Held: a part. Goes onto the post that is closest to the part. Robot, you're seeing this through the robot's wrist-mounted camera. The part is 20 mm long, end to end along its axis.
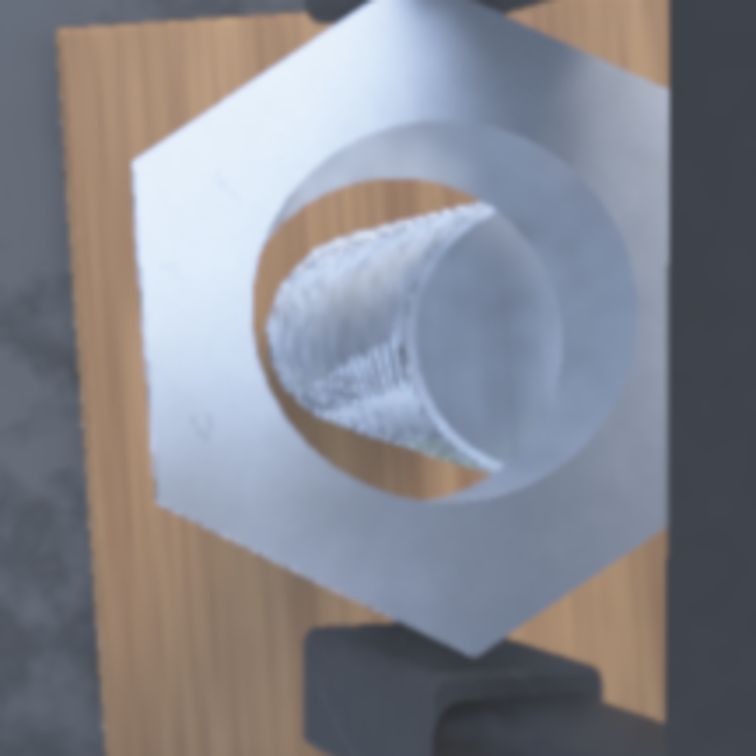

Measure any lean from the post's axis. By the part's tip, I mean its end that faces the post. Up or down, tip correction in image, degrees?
Up 6°

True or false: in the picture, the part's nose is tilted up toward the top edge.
False

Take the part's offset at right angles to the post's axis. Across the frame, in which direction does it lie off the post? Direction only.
left

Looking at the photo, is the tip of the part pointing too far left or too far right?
It's pointing too far right.
